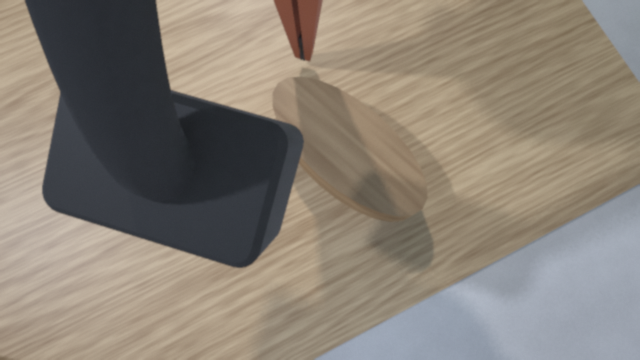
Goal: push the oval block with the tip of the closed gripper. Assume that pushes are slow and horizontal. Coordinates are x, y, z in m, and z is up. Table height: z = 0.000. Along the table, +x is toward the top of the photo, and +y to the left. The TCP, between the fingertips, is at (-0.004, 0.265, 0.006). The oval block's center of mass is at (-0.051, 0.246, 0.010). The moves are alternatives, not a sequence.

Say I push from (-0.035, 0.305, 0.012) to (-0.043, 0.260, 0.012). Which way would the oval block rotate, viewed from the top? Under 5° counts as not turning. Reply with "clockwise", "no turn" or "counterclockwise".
clockwise

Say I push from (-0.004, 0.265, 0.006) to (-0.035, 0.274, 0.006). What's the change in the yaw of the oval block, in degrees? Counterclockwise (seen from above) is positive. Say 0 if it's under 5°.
19

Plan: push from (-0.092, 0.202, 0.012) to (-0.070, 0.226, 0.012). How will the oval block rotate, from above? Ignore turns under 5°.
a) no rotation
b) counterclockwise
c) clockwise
a
